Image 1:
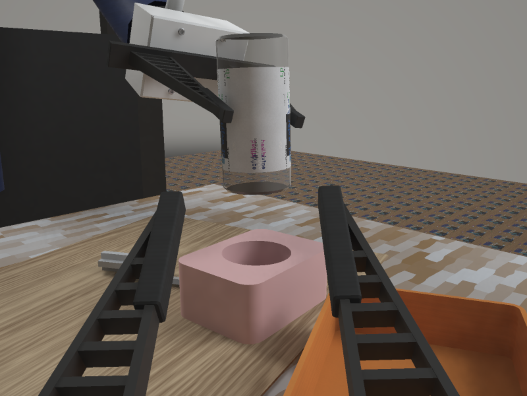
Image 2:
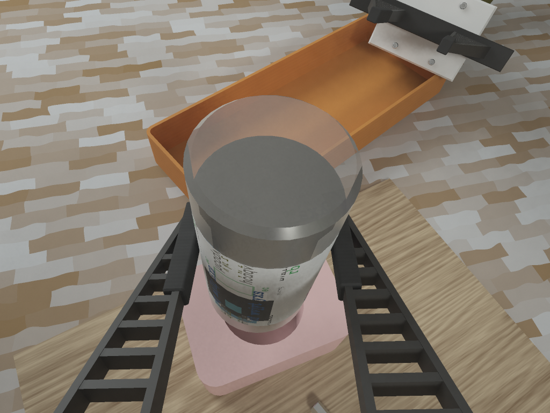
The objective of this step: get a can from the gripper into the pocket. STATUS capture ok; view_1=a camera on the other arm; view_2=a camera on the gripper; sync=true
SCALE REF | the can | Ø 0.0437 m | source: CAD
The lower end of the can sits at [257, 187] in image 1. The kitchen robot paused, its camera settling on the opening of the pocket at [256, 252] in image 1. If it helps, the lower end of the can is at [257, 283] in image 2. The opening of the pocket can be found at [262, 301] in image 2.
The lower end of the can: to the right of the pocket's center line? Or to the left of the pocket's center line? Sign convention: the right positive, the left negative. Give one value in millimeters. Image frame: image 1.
1

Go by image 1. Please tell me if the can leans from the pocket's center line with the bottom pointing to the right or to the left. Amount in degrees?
right, 2°

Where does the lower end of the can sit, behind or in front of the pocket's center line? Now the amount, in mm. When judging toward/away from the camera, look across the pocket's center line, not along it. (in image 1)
behind, 7 mm
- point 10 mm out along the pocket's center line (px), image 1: [256, 237]
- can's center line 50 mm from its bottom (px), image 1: [254, 108]
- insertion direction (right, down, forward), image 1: [0.00, 0.97, 0.25]
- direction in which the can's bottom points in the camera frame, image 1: [0.03, 0.97, 0.23]
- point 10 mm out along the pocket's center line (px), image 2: [263, 295]
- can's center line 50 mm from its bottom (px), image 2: [264, 233]
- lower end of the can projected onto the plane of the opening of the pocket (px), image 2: [255, 311]
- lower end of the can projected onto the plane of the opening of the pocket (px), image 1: [257, 248]

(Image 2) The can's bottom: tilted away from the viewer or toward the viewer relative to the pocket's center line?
away
